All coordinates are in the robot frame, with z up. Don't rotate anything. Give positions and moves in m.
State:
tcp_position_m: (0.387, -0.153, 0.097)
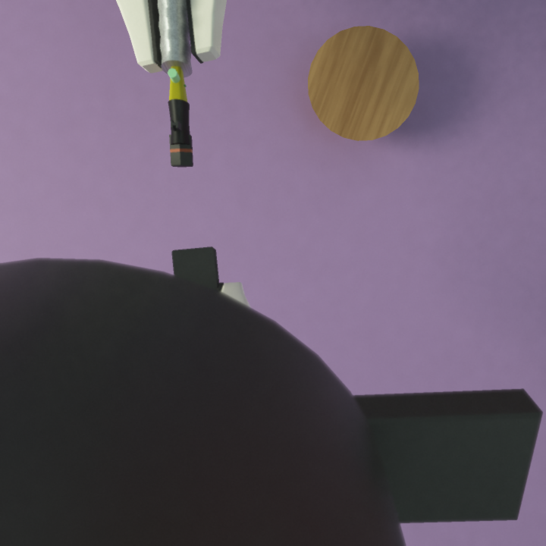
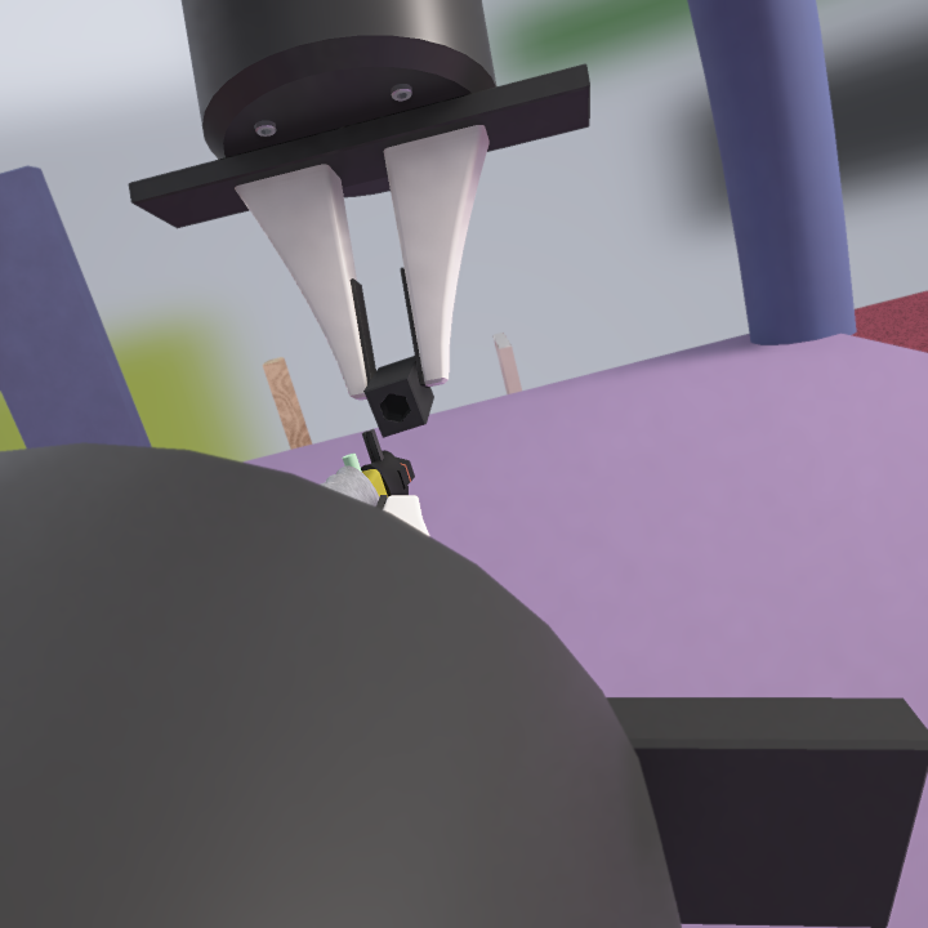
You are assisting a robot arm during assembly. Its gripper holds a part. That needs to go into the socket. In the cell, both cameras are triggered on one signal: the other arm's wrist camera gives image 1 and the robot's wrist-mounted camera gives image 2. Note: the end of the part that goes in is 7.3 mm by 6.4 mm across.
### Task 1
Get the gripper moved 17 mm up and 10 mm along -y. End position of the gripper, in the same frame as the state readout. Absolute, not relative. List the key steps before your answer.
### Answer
Now at (0.387, -0.153, 0.097)
Move by (0.000, -0.010, 0.017)
x: 0.387 + 0.000 = 0.387
y: -0.153 - 0.010 = -0.163
z: 0.097 + 0.017 = 0.114
=> (0.387, -0.163, 0.114)
